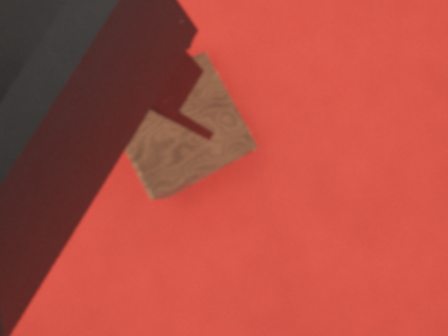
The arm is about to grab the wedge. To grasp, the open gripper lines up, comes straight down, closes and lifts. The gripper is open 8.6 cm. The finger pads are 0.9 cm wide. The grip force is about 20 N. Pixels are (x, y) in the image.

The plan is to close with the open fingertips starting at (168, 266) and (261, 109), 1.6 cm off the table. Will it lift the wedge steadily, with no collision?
No.
